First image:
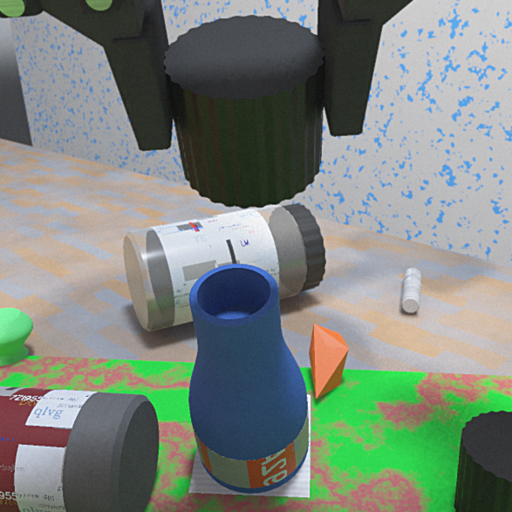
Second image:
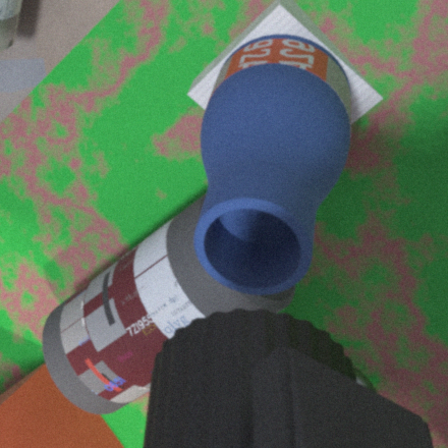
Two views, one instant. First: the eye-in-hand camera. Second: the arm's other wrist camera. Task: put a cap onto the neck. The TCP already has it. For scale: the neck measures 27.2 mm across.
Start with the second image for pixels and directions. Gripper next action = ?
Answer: Swing the cap's back end 8° left and 3° to the near side, pivoting on its leading end. Shift the cap 5 mm left and 8 mm to the far side. Then push it straight on.
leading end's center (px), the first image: [251, 160]
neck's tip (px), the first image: [233, 292]
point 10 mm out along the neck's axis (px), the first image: [230, 267]
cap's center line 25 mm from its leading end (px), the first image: [245, 72]
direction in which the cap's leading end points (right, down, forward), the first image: [0.05, 0.68, 0.73]
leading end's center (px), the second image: [252, 381]
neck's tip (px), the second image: [251, 249]
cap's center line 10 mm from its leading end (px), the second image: [253, 432]
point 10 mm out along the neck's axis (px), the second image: [246, 277]
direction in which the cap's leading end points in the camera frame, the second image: [0.10, -0.50, 0.86]
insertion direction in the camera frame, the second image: [0.23, -0.43, 0.87]
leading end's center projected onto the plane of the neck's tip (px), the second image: [277, 226]
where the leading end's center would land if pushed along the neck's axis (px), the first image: [263, 290]
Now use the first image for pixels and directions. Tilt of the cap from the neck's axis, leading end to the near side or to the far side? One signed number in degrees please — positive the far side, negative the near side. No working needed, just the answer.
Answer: 9
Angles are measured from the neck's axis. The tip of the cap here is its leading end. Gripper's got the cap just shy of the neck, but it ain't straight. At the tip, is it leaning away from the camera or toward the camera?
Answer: Away
